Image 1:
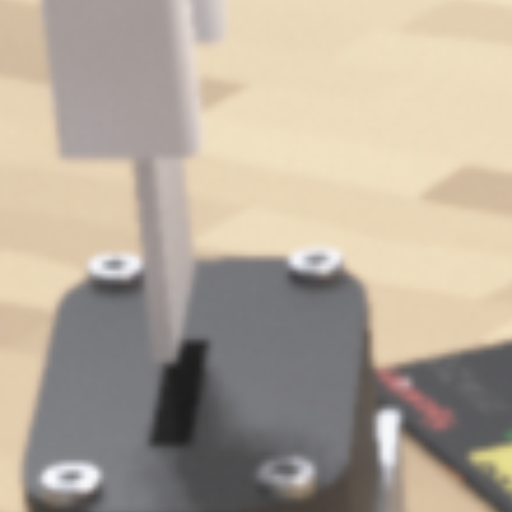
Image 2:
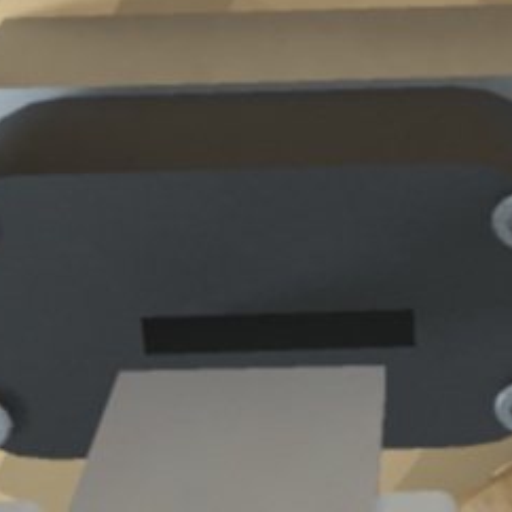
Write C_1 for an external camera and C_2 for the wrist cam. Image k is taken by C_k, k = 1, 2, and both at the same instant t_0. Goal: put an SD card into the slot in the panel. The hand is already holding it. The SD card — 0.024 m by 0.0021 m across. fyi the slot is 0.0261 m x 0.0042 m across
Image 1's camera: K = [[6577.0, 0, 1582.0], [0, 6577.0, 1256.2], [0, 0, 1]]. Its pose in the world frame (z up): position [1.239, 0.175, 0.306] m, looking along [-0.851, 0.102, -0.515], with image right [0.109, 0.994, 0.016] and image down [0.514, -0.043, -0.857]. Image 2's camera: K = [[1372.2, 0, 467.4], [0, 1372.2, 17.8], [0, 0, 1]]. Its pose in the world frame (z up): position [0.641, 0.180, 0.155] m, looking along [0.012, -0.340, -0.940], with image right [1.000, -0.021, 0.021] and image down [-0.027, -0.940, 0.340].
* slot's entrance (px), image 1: [179, 392]
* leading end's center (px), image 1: [174, 316]
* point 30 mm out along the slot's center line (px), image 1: [150, 106]
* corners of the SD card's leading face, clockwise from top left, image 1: [173, 270], [194, 269], [175, 364], [153, 365]
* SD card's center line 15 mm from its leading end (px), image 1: [159, 173]
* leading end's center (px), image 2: [253, 377]
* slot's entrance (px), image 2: [278, 332]
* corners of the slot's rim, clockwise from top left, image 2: [140, 317], [413, 309], [415, 346], [145, 355]
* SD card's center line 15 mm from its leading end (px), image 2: [230, 485]
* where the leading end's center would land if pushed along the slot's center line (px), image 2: [263, 331]
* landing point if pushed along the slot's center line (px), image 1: [181, 386]

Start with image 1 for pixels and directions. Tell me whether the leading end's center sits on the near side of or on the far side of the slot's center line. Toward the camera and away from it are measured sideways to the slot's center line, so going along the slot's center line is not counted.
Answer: far side
